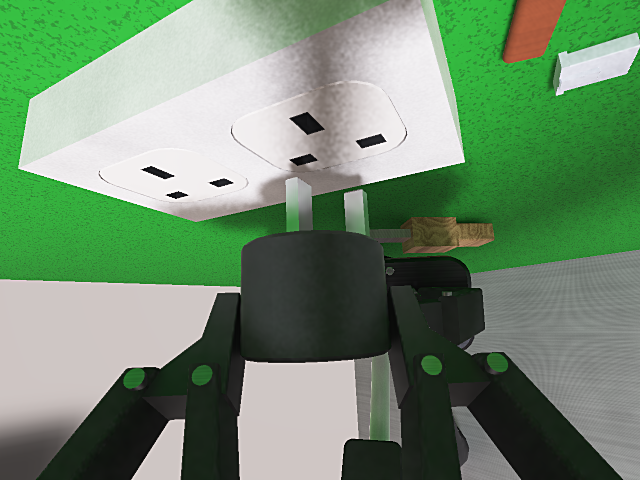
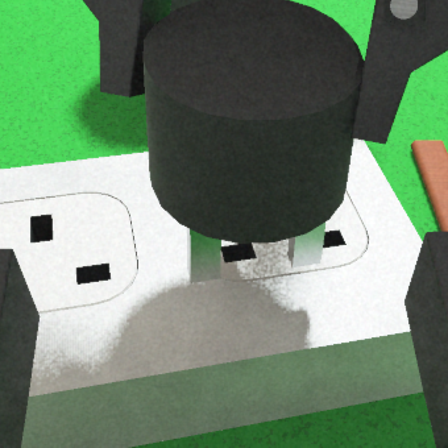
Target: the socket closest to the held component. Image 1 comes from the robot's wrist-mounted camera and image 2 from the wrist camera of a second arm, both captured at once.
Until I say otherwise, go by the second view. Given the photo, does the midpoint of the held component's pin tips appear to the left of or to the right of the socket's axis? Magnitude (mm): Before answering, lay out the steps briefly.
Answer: Tip at [244, 236], socket at [273, 218]
Gap along the axis ≈ 8.7 mm
Pushed straight in, it lands at [242, 263]
Its miss has a component of 27.5 px to the left
Scale that way ≈ 4.21 px/mm
Offset = 27.5 / 4.21 = 6.5 mm
Answer: left, 6.5 mm
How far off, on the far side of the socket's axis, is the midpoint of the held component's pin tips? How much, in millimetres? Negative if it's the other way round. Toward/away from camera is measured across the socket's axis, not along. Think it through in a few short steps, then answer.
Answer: The second view: tip at [244, 236], socket at [273, 218]
The first view: tip at [311, 189], socket at [321, 137]
Let g be the gap along the axis, d the offset away from the second view's camera, and s the offset to the right in the second view
s ≈ -6.5 mm
In the second view it looks -4.6 mm out along the axis: 0.73 g + 0.69 d + 0.02 s = -4.6
In the first view it looks 15.7 mm out along the axis: 0.87 g - 0.49 d - 0.08 s = 15.7
Solving: g = 8.6 mm, d = -15.6 mm
Answer: -15.6
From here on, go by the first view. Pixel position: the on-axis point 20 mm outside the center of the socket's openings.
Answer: [324, 206]
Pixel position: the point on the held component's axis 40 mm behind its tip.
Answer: [315, 320]
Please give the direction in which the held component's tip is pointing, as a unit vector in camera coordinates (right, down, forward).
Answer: [-0.04, -0.97, 0.23]
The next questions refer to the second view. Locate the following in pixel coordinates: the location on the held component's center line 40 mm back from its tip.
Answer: [250, 87]
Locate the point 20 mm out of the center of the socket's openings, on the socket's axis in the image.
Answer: [278, 155]
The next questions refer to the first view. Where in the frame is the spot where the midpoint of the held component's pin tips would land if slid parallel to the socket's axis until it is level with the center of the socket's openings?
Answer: [310, 164]
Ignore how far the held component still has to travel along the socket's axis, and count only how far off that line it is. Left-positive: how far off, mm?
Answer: 3.5 mm
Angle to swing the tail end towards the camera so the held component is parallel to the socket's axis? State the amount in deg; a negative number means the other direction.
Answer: 0
